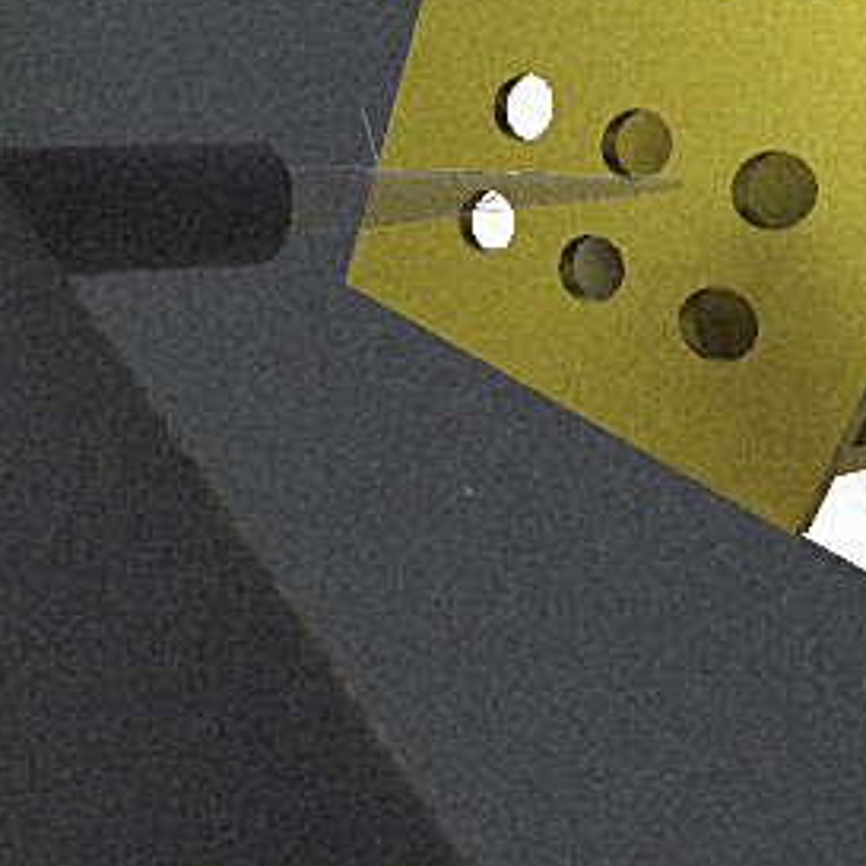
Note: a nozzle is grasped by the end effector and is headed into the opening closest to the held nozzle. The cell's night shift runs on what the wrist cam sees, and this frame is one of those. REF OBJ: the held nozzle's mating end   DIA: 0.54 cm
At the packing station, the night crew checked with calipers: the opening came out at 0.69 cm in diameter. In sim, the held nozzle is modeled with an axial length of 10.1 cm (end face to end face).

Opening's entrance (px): (773, 190)
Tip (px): (676, 183)
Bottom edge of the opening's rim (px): (774, 230)
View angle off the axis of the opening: 30.0 deg
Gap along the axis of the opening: 12 mm
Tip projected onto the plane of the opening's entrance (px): (768, 177)
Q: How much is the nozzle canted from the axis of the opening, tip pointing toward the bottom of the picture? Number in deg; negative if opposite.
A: 0.9
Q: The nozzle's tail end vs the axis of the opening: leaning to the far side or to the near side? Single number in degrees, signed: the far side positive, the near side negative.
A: 5.0
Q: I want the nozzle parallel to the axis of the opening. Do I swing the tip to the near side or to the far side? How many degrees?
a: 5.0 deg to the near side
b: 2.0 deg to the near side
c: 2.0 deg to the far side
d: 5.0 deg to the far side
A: d
